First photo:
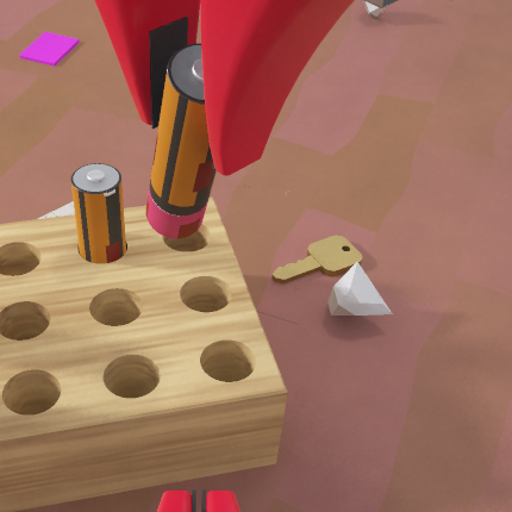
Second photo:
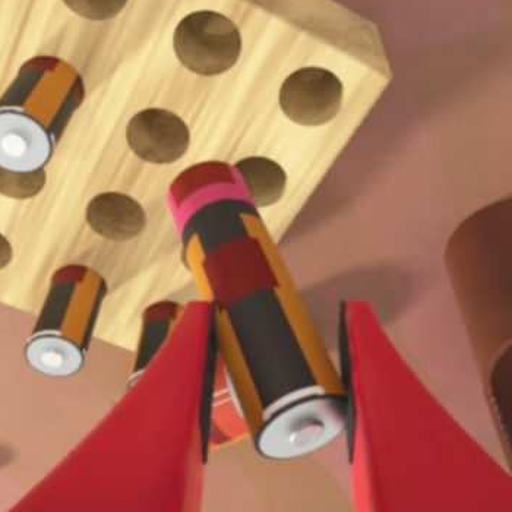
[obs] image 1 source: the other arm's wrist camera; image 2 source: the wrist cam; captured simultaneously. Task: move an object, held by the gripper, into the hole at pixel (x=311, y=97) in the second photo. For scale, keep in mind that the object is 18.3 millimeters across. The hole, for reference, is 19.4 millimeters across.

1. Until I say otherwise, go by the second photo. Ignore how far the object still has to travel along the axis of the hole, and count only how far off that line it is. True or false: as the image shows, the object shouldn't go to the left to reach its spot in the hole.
True
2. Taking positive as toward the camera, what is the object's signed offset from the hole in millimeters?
-2 mm
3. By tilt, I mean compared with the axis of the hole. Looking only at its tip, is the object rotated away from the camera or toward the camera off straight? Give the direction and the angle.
Toward the camera, 7°
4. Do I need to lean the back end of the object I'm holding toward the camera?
Yes.
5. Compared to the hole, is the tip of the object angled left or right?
Left.
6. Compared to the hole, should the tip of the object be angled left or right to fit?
Right.
